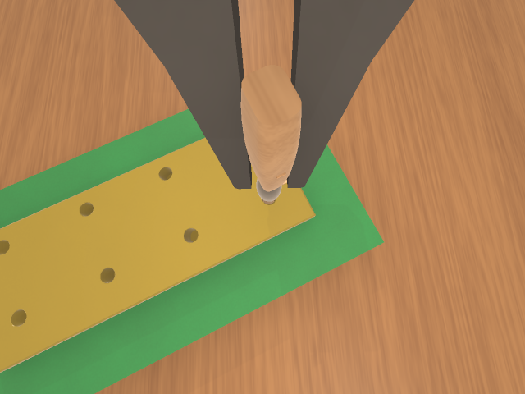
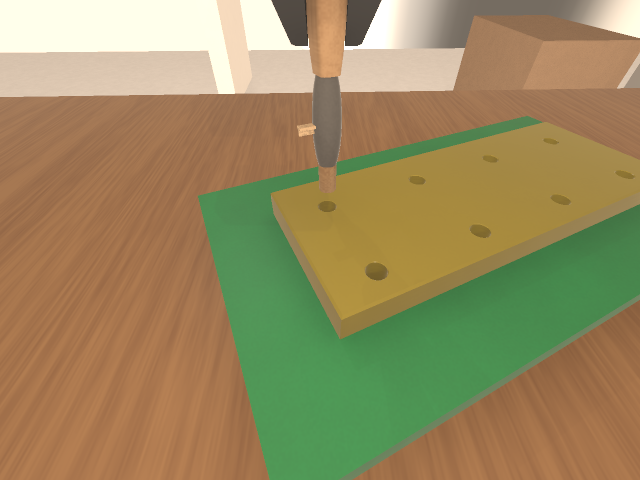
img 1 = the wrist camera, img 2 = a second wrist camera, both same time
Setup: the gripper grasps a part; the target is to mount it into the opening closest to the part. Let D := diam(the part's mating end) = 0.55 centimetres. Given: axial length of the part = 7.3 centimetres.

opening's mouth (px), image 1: (269, 197)
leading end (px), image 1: (268, 197)
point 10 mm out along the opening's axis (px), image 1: (268, 192)
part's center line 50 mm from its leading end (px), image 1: (269, 158)
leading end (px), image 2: (327, 188)
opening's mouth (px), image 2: (327, 205)
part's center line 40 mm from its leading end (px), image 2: (326, 43)
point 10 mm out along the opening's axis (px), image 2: (327, 180)
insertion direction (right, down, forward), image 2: [0.00, 0.72, 0.69]
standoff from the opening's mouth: 6.1 mm
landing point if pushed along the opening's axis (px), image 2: (327, 203)
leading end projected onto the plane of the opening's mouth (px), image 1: (268, 200)
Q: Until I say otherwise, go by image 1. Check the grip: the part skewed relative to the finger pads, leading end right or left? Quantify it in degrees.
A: left, 1°
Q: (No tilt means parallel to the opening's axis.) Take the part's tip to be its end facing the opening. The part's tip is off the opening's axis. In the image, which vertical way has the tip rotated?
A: Up
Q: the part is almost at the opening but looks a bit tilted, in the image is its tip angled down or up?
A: its tip is angled up.
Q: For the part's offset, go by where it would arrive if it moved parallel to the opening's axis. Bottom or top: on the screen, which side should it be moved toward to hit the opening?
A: top
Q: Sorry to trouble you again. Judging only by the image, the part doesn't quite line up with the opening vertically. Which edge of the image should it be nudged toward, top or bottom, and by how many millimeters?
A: Top, 1.3 mm
